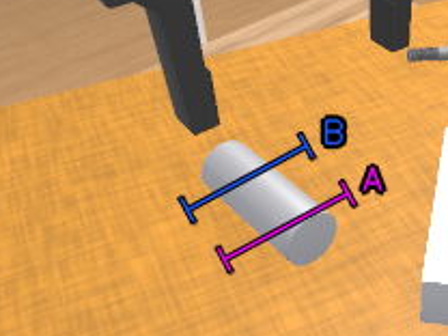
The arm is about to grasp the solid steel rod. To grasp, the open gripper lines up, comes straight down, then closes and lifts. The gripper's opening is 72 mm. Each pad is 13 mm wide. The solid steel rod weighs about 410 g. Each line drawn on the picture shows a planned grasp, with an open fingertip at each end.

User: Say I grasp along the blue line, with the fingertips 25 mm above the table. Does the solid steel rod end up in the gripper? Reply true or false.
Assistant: false
